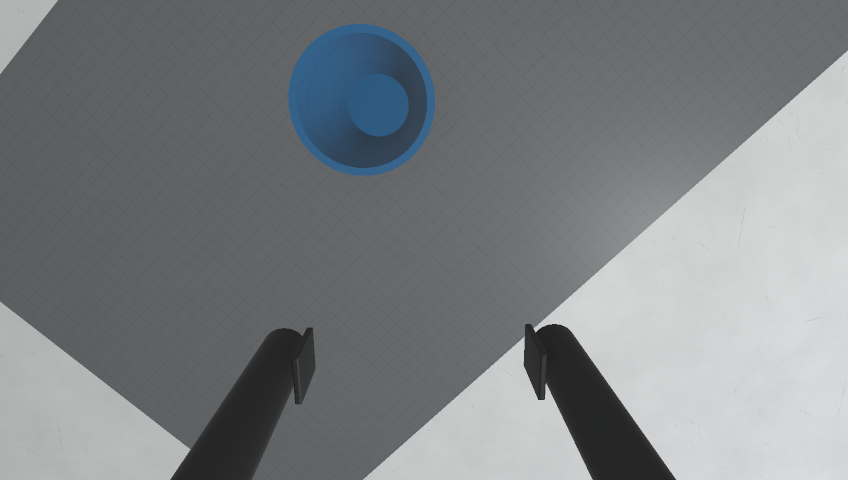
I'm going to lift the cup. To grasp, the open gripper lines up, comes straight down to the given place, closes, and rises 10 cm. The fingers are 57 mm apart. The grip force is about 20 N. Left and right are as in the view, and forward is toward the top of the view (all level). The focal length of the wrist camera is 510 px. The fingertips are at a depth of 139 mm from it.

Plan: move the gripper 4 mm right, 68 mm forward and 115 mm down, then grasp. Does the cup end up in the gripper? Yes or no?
Yes

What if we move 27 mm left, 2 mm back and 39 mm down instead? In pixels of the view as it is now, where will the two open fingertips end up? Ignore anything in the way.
(257, 302) and (422, 300)

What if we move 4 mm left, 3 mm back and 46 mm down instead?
(327, 299) and (485, 297)

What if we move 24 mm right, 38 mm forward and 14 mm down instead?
(403, 201) and (604, 199)

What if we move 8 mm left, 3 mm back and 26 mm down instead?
(305, 321) and (481, 318)

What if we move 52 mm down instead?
(341, 285) and (495, 283)

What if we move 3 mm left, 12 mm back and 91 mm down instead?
(349, 281) and (475, 280)

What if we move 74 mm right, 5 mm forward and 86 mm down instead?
(522, 247) and (653, 245)
